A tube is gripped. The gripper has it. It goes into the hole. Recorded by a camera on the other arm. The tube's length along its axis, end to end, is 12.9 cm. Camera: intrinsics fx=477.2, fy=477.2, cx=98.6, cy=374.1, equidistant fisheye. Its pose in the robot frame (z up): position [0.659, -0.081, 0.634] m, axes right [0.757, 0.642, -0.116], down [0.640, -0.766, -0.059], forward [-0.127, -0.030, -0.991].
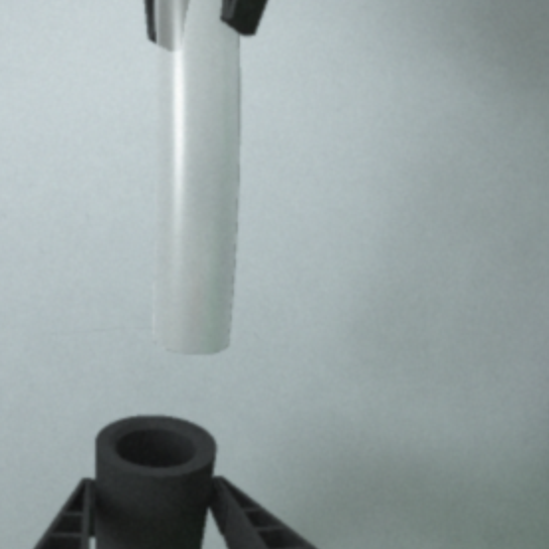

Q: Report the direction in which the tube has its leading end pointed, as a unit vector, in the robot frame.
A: [0.55, -0.72, -0.42]
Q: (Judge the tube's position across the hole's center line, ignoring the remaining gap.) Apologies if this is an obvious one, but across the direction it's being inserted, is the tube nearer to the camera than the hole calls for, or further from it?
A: further
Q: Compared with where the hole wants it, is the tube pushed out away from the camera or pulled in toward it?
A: Pushed out
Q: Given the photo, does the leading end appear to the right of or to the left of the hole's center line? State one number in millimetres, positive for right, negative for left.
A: 8.7
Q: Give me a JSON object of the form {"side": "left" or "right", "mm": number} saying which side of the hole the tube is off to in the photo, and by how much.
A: {"side": "right", "mm": 8.7}
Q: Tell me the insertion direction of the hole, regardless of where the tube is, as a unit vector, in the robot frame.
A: [0.55, -0.72, -0.42]
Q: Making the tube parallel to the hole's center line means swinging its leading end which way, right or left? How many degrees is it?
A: left, 0.1°
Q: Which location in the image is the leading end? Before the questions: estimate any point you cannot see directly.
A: [190, 343]
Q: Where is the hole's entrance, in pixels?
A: [156, 442]
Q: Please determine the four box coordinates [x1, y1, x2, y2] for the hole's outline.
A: [115, 423, 196, 463]
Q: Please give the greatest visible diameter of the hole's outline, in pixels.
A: 81 px
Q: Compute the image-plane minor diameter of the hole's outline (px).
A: 40 px
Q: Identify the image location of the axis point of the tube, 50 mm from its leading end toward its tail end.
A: [197, 180]
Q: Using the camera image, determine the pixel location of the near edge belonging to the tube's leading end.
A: [191, 354]
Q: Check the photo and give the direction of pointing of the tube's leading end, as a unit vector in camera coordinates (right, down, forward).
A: [0.00, 0.93, 0.37]
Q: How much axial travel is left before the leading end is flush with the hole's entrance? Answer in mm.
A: 27.3 mm
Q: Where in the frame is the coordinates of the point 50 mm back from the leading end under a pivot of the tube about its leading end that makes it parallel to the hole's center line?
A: [197, 180]
